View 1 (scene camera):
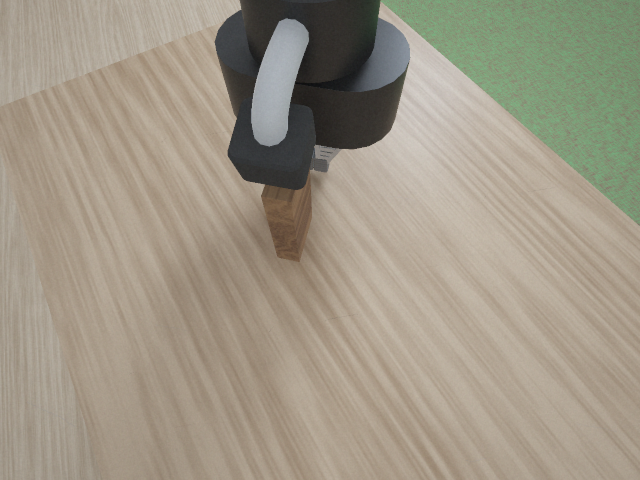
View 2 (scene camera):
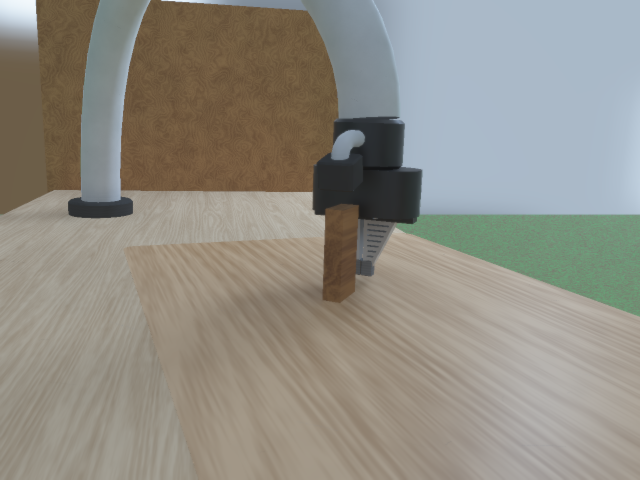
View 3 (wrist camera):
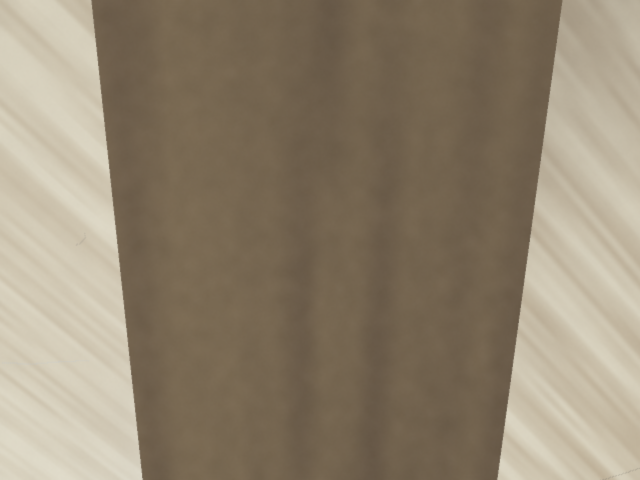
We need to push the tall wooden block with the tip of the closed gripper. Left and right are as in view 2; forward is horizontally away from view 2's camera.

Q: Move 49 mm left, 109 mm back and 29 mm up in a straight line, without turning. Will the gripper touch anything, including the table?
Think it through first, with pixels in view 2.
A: Path of the gripper's tip: [361, 274] to [307, 272]
Height above the table: 5 mm to 34 mm
After 12 mm, the body of the gripper hits the tall wooden block at [341, 203].
Answer: Yes.
